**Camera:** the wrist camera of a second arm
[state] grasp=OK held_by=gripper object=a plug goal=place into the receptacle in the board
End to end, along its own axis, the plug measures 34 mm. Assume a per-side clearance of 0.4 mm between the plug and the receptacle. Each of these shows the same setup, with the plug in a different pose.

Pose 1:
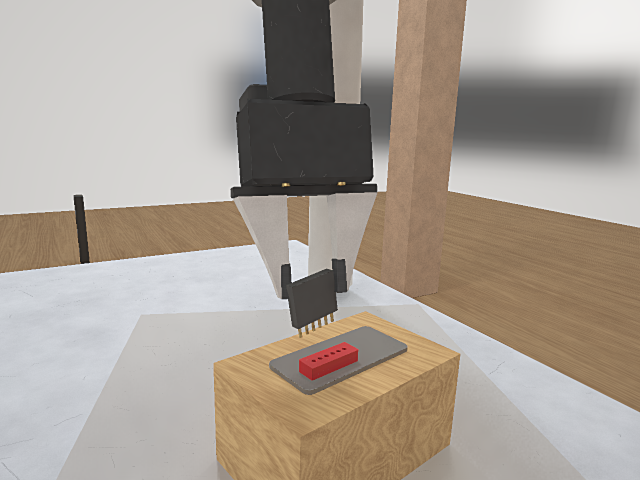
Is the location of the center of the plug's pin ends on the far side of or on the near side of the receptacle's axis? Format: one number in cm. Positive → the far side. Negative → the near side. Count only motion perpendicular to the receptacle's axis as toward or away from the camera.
-0.12
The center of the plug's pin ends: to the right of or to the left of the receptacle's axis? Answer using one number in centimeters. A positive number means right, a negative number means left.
-0.83
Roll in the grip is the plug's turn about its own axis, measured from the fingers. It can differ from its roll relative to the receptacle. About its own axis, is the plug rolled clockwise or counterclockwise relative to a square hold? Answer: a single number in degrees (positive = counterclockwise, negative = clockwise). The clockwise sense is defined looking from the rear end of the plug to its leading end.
+18
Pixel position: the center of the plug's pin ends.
[317, 328]
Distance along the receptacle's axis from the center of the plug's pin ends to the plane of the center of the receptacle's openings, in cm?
1.77 cm

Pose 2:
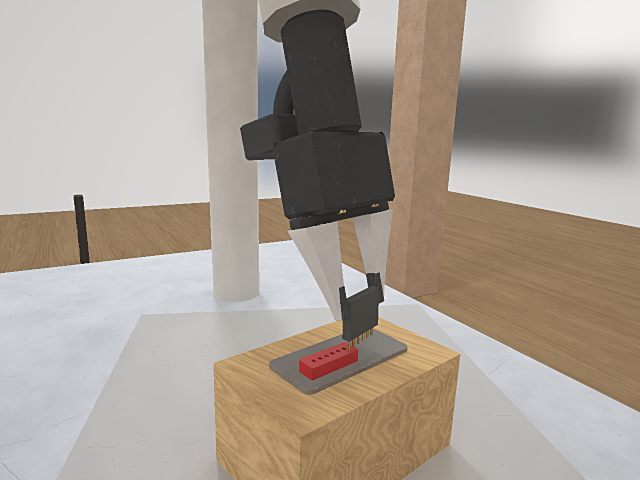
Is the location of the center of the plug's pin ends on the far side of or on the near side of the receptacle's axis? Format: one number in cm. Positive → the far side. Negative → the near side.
+1.75
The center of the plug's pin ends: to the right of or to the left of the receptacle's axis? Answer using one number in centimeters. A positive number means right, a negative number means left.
+1.95
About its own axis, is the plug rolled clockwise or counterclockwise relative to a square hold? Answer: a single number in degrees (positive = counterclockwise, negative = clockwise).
0
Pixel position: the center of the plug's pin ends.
[360, 341]
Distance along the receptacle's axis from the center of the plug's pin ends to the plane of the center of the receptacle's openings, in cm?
0.13 cm

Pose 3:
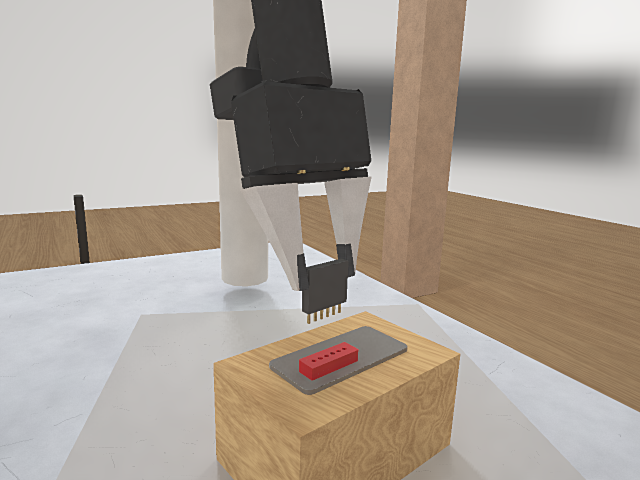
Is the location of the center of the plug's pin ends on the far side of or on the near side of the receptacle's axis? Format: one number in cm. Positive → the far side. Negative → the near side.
-0.19
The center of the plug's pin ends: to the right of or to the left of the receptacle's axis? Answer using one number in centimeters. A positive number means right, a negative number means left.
-0.40
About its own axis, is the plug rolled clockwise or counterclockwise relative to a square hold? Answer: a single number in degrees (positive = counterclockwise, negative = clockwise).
0
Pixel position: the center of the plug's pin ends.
[324, 317]
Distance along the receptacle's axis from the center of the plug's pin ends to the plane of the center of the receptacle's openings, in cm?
2.56 cm

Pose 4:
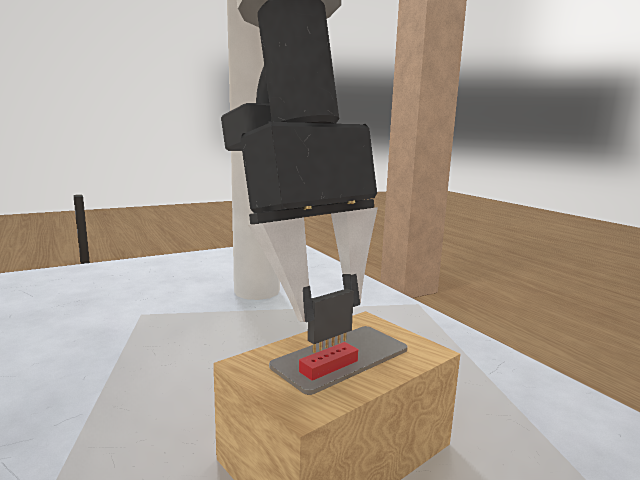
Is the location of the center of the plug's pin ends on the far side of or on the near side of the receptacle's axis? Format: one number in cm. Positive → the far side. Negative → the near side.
0.00
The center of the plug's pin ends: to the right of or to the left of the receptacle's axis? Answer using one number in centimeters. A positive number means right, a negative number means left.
0.00
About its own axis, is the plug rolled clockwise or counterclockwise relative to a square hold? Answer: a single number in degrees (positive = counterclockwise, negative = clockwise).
0
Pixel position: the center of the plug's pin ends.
[329, 346]
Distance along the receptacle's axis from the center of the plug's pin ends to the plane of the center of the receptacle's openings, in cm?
0.56 cm

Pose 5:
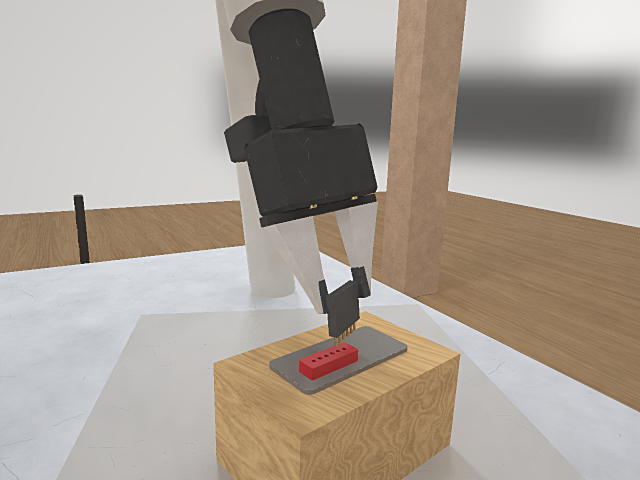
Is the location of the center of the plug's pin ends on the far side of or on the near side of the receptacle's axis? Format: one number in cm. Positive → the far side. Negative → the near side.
+1.41
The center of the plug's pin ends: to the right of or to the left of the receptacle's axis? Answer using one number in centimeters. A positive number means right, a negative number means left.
+0.99
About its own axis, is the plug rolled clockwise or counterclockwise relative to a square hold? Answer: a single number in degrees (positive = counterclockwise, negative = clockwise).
+19
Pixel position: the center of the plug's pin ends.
[345, 337]
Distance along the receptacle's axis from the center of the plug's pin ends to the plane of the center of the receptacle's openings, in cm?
0.51 cm

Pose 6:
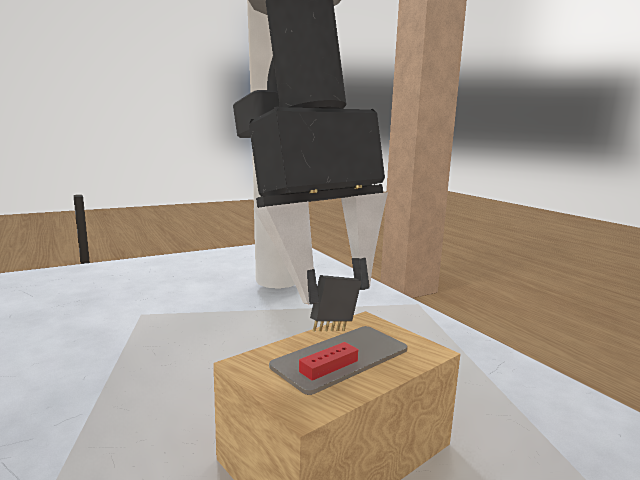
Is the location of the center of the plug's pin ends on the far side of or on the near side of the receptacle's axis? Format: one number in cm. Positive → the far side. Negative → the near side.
+0.26
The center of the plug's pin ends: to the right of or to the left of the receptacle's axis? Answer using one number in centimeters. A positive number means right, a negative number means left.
-0.08
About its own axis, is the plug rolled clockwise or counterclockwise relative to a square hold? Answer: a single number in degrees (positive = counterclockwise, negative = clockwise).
+4
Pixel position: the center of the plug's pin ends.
[329, 330]
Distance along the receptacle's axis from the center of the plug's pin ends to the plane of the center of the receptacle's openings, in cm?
1.48 cm
